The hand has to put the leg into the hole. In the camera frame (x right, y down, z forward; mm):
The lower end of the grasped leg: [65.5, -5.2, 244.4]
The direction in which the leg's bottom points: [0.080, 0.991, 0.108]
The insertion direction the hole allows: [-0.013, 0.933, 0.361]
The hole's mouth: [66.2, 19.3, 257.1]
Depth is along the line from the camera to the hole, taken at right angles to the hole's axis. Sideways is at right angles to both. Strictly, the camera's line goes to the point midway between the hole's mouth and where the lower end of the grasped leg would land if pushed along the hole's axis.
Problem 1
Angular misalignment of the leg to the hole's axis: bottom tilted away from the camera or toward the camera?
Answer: Toward

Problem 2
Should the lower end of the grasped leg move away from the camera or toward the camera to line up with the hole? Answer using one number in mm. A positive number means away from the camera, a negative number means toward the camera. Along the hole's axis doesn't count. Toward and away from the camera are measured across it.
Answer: 3.2

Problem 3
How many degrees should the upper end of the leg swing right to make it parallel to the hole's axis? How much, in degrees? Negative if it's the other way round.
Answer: 9
